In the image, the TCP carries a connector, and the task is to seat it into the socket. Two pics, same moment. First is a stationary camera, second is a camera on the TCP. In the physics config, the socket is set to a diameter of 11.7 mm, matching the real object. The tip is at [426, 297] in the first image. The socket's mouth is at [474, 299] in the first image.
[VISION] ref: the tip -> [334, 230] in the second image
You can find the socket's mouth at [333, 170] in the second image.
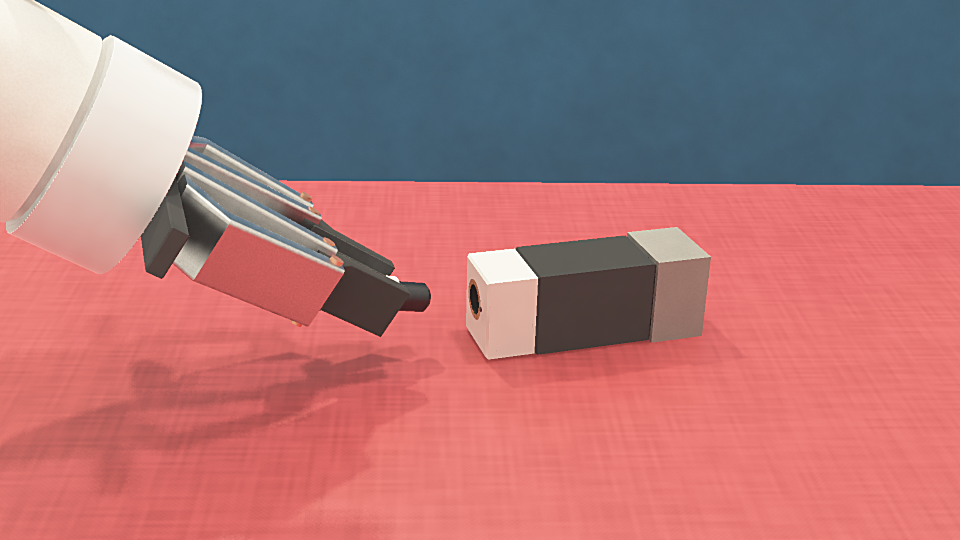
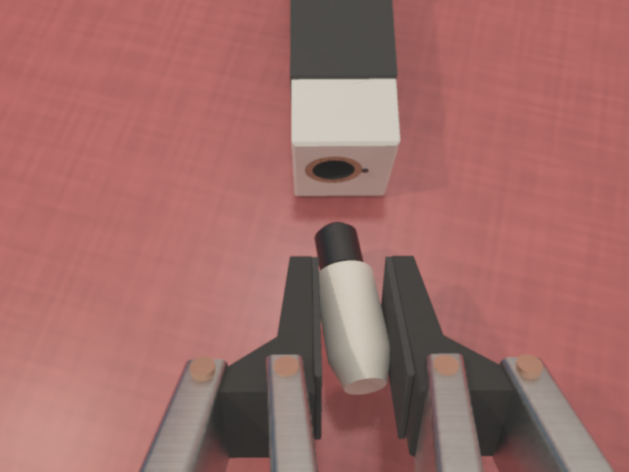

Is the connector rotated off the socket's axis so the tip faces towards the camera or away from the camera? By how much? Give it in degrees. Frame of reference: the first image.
13° away
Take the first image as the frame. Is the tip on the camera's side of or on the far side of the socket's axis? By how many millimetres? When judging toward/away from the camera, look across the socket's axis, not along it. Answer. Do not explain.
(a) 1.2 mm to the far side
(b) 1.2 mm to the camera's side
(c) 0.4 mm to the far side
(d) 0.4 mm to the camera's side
b
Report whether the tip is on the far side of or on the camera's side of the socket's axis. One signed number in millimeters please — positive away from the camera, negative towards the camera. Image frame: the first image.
-1.2
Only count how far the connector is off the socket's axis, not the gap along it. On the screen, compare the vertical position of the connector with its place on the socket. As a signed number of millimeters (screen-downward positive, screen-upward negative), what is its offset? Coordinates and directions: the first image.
-2.7 mm
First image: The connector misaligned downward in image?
No
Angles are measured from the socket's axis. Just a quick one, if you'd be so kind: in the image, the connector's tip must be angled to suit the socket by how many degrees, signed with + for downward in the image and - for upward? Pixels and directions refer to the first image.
-9°
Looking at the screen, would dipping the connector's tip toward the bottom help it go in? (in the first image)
No
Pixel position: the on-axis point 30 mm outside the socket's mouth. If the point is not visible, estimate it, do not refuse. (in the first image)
[398, 308]
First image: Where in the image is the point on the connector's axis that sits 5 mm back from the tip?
[414, 296]
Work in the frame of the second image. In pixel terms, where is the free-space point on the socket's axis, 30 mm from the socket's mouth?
[336, 274]
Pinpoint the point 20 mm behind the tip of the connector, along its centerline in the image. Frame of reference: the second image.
[347, 298]
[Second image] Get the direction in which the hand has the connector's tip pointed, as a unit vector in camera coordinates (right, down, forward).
[-0.14, -0.82, 0.56]
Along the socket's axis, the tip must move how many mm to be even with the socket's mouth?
19.0 mm
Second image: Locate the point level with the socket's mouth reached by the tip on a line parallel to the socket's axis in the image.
[333, 165]
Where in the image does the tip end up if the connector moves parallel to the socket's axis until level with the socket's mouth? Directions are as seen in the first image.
[474, 292]
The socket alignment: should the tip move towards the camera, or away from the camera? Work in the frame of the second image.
away
